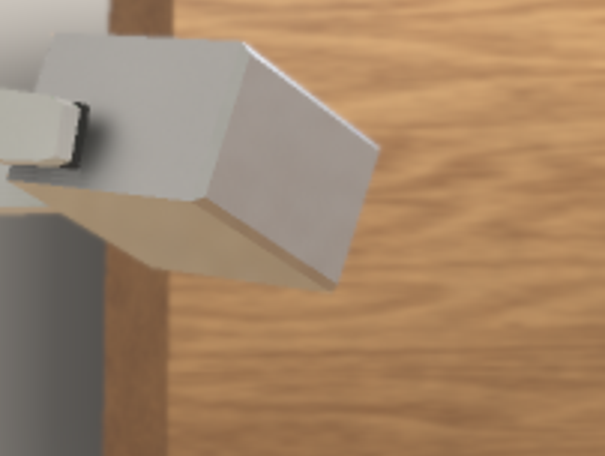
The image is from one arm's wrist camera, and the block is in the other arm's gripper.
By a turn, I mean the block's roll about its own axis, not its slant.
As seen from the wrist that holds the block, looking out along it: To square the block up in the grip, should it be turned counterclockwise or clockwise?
clockwise
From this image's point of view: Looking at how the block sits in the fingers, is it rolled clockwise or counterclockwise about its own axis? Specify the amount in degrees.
12° clockwise
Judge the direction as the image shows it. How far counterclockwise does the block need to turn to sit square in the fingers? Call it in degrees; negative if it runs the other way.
+12
